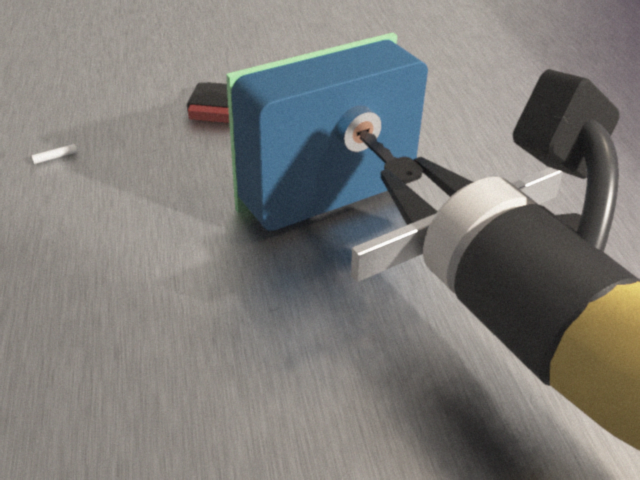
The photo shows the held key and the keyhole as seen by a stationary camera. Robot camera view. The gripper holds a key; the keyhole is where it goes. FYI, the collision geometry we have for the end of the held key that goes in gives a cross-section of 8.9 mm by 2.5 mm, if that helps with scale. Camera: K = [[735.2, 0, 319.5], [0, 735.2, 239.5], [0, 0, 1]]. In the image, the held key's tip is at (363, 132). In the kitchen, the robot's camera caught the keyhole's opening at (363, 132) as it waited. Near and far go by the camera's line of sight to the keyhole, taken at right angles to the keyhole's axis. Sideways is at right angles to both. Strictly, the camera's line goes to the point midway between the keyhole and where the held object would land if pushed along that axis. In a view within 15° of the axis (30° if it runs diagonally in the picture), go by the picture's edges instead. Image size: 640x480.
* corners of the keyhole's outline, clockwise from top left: (356, 132), (369, 128), (369, 132), (356, 136)
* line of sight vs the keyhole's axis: 46 degrees
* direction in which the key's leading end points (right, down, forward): [-0.50, -0.60, 0.62]
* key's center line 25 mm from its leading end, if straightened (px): (387, 153)
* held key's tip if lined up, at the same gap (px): (363, 132)
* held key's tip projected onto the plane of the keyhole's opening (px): (363, 132)
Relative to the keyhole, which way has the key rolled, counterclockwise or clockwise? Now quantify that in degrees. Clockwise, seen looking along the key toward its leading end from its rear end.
2 degrees counterclockwise
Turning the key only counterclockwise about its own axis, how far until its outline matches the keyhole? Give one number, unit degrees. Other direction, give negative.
-2
